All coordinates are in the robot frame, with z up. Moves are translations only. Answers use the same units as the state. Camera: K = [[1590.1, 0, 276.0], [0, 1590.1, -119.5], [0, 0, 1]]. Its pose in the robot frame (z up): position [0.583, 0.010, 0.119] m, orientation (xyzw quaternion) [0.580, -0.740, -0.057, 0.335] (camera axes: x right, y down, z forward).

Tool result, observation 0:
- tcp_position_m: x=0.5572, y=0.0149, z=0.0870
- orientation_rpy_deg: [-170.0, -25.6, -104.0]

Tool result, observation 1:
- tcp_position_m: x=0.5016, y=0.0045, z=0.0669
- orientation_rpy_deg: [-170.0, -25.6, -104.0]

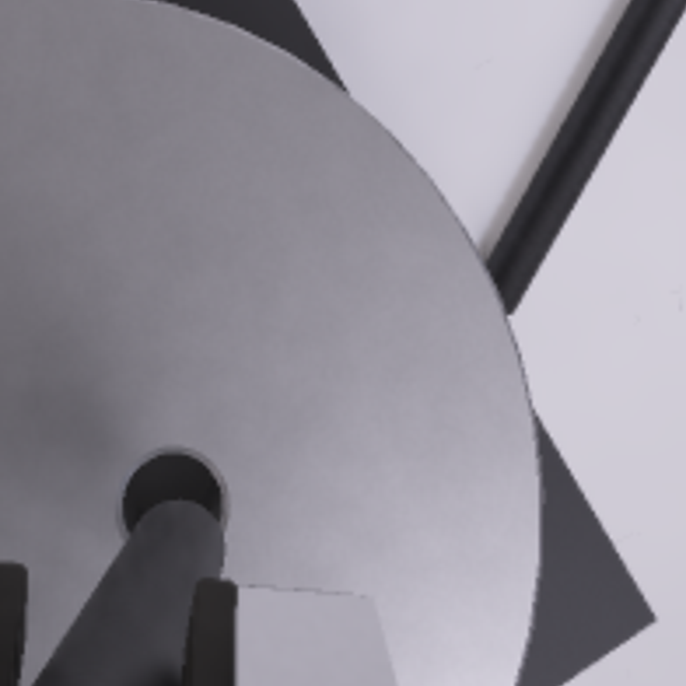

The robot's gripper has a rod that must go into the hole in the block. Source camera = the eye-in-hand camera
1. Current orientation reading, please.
[-170.0, -25.6, -104.0]
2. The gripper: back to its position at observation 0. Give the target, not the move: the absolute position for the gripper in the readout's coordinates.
x=0.5572, y=0.0149, z=0.0870
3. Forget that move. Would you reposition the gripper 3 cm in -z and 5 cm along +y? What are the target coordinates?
x=0.5016, y=0.0545, z=0.0369
